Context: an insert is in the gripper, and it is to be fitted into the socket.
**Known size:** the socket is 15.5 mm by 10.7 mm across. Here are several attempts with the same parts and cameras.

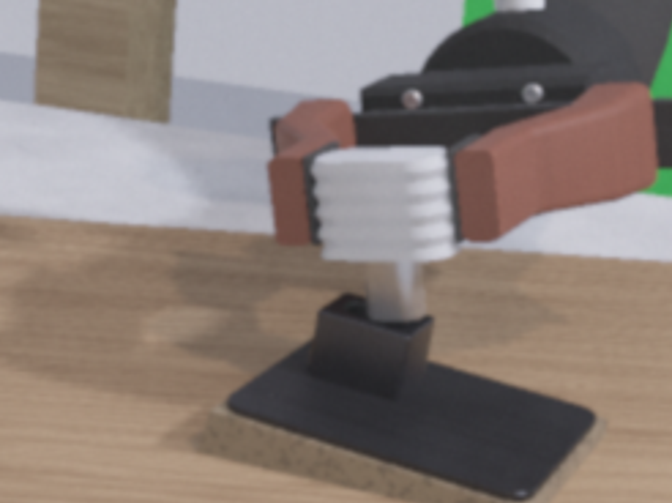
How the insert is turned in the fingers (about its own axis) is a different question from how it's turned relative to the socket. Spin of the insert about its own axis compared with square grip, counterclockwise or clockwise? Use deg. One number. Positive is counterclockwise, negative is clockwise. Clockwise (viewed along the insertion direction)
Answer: -6

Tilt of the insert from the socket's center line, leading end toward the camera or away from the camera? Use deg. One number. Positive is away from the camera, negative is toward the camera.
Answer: -4

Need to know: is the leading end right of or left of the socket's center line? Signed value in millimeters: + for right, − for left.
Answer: 5.0

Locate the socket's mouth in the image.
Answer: x=377, y=313

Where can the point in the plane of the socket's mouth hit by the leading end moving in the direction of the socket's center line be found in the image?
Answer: x=395, y=323

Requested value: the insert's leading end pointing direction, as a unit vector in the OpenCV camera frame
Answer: [0.12, 0.98, 0.18]

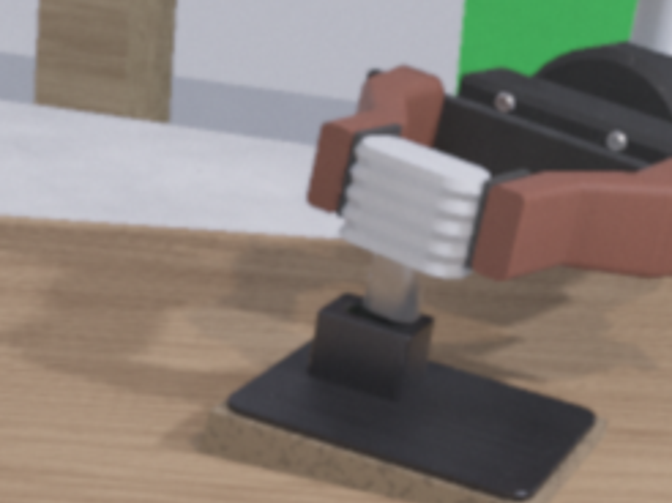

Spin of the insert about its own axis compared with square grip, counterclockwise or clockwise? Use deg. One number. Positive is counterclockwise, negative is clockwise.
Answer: 0

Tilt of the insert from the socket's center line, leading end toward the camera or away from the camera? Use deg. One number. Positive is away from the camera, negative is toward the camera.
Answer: 0

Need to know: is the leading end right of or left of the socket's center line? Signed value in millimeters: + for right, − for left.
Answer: 3.1

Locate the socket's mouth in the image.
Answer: x=377, y=313

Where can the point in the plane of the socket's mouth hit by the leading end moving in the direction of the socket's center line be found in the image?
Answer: x=389, y=316

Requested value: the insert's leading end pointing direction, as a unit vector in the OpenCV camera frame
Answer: [-0.19, 0.94, 0.28]

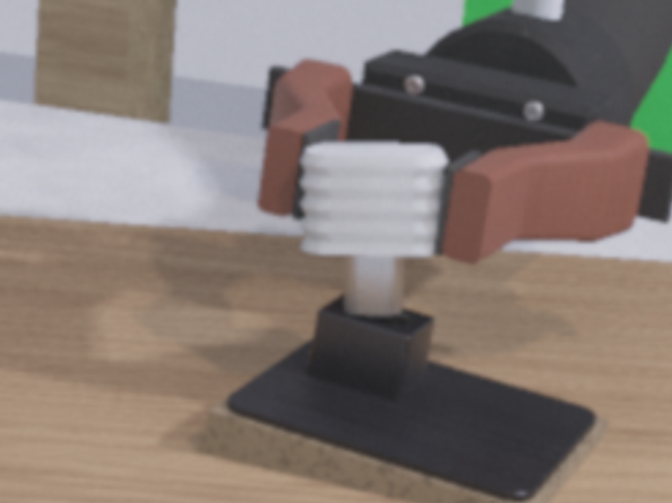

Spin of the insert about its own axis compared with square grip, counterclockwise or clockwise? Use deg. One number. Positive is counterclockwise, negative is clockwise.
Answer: 17

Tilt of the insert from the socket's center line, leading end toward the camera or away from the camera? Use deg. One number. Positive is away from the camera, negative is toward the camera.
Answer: -3

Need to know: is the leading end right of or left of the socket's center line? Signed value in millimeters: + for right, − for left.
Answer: -1.0

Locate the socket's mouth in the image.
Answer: x=377, y=313

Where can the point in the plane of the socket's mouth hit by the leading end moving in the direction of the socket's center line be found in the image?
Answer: x=372, y=315

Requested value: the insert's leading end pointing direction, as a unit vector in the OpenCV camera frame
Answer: [0.01, 0.98, 0.20]

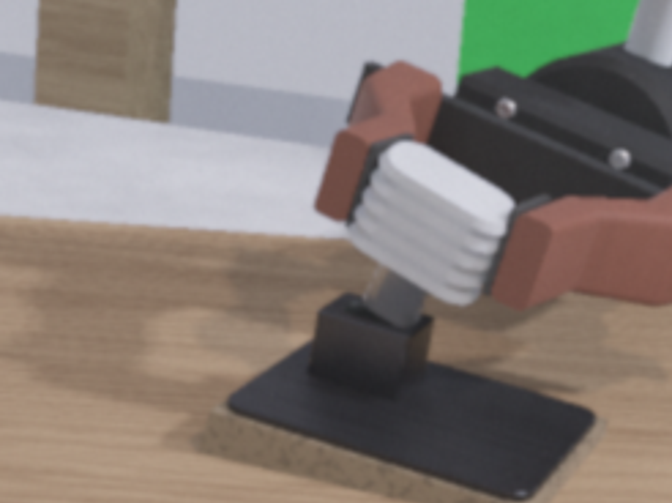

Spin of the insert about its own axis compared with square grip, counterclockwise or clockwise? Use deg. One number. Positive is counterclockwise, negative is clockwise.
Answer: 7

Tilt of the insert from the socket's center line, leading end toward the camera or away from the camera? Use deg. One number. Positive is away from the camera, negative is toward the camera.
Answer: 16

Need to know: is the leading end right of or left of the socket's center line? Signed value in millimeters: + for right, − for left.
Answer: 2.9

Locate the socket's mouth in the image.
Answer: x=377, y=313

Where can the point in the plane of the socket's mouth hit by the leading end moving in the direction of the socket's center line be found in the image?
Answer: x=388, y=319

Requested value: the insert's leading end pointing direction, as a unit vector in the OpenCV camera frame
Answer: [-0.33, 0.78, 0.53]

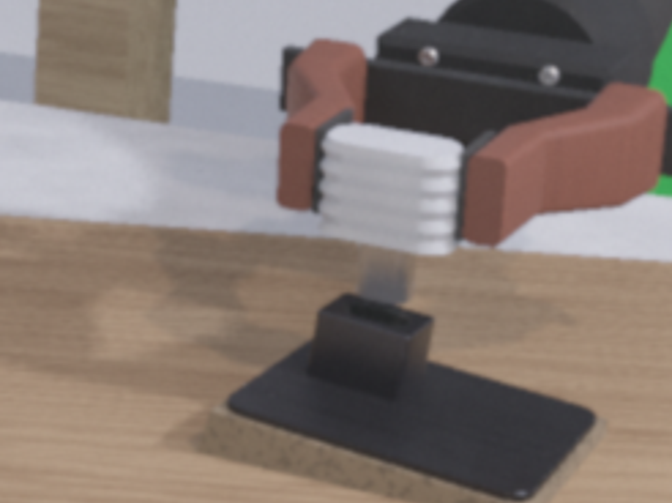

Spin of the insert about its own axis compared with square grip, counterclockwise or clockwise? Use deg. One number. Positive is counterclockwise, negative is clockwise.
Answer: 0

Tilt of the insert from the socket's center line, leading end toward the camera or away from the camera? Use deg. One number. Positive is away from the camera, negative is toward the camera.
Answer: 4

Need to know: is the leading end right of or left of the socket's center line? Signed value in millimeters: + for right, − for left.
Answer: 1.0

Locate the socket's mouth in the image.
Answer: x=377, y=313

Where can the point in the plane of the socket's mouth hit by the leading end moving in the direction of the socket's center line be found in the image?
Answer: x=381, y=312

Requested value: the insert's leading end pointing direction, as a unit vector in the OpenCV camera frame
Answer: [-0.04, 0.94, 0.33]

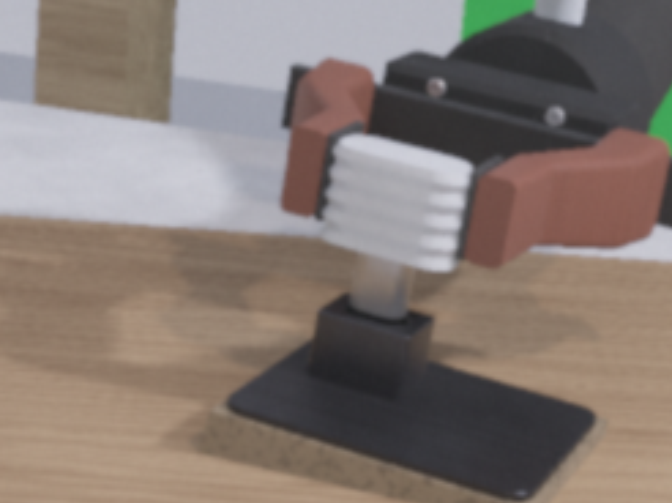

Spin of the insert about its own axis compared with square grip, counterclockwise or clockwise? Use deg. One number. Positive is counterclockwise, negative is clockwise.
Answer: 0

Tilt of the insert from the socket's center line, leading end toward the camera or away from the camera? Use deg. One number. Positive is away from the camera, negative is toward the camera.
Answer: 0

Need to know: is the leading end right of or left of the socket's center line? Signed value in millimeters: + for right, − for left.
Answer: 0.0

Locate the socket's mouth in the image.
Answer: x=377, y=313

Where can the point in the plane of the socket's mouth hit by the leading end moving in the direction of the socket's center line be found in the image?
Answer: x=377, y=313

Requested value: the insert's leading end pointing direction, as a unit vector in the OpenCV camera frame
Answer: [-0.15, 0.95, 0.27]
